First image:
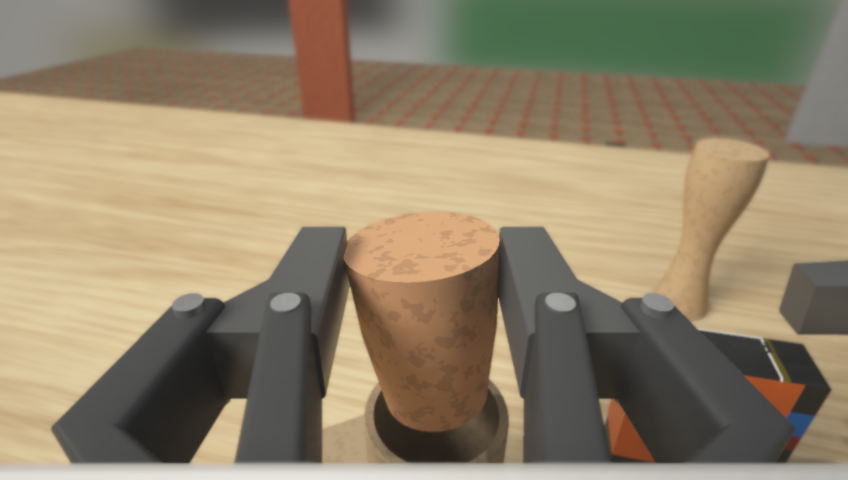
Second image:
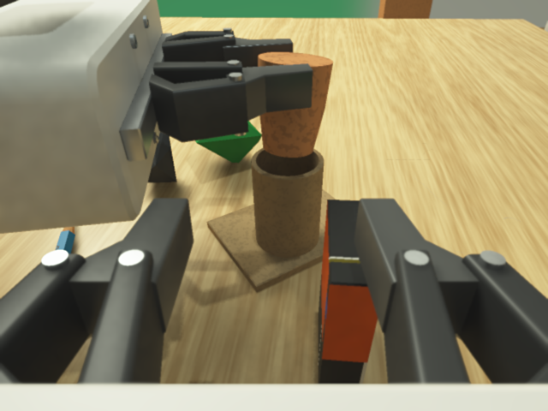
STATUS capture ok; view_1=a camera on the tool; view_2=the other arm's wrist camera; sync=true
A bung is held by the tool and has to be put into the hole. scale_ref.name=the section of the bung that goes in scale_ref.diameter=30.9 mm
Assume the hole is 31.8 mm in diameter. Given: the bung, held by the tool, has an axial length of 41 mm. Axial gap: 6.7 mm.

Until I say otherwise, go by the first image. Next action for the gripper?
Swing the bung's rear end 5° right and 5° closer to the camera, pivoting on its leading end. Then push it straight in.
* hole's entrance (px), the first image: (436, 410)
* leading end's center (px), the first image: (436, 391)
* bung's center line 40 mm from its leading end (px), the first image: (421, 246)
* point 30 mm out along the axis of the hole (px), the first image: (438, 319)
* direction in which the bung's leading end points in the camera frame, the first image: [0.09, 0.90, 0.43]
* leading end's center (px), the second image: (288, 147)
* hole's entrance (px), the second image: (287, 159)
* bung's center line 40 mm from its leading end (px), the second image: (295, 61)
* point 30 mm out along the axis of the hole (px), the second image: (287, 101)
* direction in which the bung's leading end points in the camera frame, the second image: [-0.06, 0.86, 0.51]
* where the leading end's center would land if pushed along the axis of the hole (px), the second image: (288, 159)
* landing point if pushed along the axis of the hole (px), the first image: (435, 409)
